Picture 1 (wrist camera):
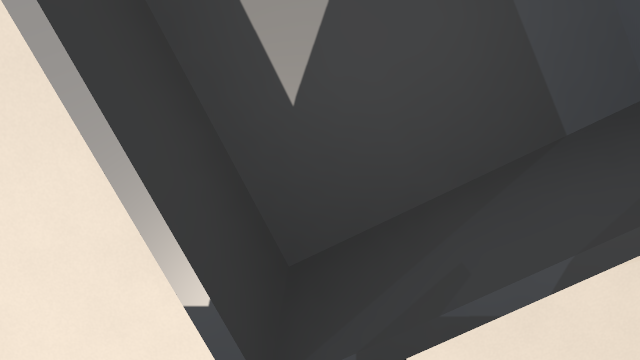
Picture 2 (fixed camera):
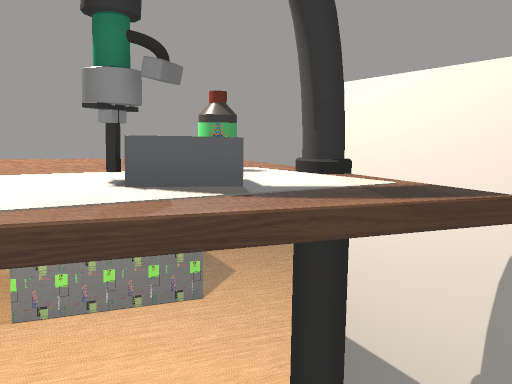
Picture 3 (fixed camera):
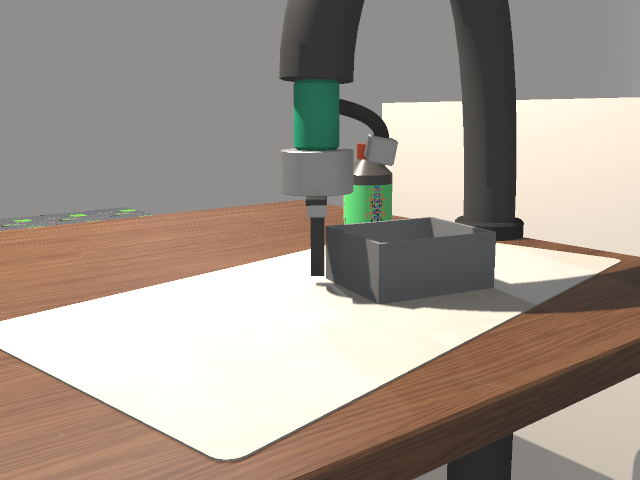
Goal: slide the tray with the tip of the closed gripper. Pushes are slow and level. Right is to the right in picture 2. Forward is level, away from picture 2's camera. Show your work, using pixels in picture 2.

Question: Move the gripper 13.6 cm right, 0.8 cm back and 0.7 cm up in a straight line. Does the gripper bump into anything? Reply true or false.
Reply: Path of the gripper's tip: (113, 171) to (226, 168)
Height above the table: 0.9 cm to 1.7 cm
After 0.9 cm, a finger hits the tray at (127, 135).
Answer: true
